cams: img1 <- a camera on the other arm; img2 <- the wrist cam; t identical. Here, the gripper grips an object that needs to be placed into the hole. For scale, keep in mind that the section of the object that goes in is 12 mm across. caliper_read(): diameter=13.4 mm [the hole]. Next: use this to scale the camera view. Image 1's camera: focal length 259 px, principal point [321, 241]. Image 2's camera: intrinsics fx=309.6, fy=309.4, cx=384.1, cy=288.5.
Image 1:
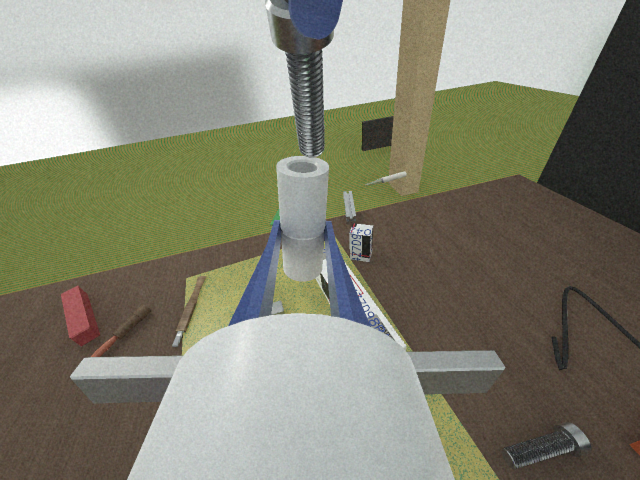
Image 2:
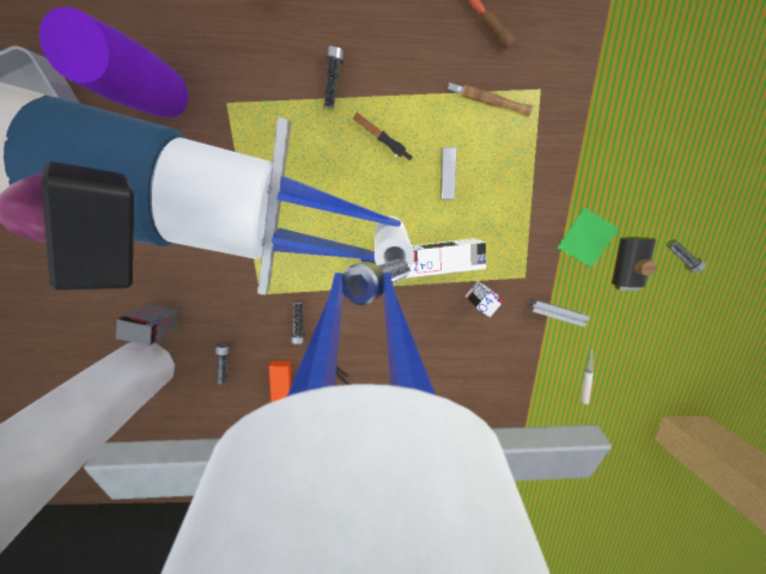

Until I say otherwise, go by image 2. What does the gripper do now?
Tilt the object's tail end 21° right and 17° away from the camera, pivoting on its leading end. Shift the object 2.6 mm left and 5.9 mm toward the camera. Then slide it straight in.
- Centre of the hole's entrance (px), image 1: [302, 165]
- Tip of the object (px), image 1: [312, 148]
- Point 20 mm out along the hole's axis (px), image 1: [302, 118]
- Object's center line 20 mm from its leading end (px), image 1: [308, 110]
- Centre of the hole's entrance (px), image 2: [394, 257]
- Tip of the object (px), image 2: [401, 268]
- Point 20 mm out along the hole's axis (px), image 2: [396, 268]
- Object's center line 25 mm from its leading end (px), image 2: [384, 275]
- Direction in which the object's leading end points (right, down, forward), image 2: [0.39, -0.19, 0.90]
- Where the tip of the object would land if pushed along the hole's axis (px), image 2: [400, 265]
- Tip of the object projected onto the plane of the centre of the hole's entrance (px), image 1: [311, 161]
